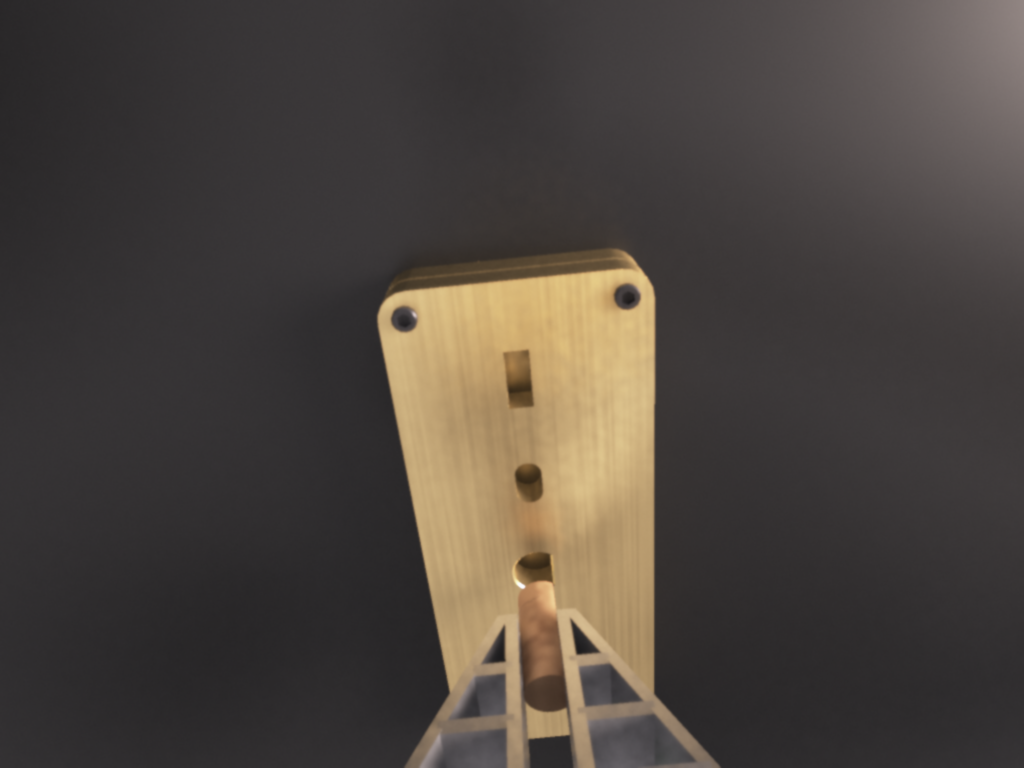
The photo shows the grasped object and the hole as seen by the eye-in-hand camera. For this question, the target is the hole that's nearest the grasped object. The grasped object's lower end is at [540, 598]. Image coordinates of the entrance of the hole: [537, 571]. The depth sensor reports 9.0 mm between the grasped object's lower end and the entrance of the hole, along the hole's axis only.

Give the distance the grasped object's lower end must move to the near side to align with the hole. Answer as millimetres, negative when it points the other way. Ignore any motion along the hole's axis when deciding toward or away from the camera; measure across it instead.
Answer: 0

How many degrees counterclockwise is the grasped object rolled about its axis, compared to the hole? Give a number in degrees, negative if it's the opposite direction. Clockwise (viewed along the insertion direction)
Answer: 0
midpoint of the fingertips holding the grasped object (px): [539, 635]
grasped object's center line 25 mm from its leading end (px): [550, 691]
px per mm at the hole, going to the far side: 3.2
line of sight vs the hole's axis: 42°
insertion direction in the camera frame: [-0.04, -0.44, 0.90]
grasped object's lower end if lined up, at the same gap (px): [540, 598]
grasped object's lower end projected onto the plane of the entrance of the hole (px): [537, 571]
